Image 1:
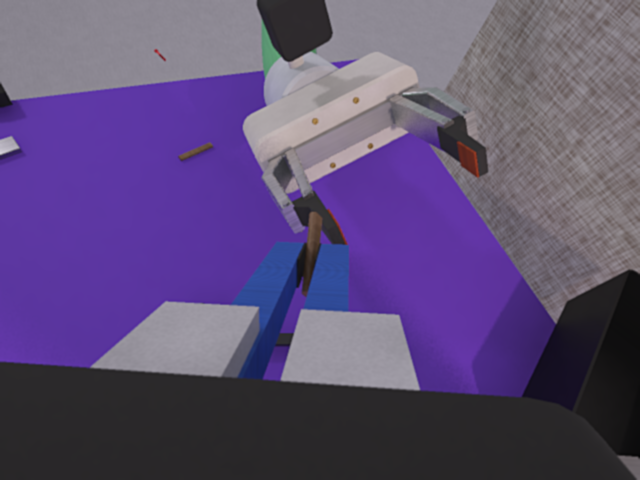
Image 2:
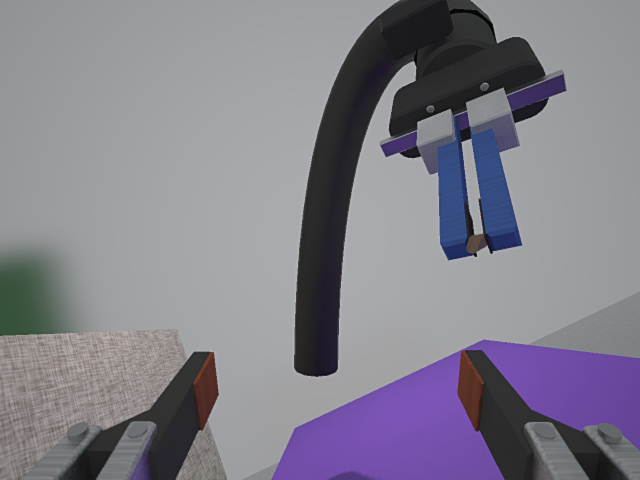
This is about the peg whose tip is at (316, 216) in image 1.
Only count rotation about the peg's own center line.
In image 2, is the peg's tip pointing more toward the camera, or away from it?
toward
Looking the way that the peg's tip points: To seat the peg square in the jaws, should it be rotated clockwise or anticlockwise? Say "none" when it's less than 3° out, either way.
clockwise
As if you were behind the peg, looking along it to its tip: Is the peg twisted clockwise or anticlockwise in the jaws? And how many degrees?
anticlockwise, 30°
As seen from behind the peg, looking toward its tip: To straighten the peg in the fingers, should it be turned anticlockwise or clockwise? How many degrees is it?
clockwise, 30°
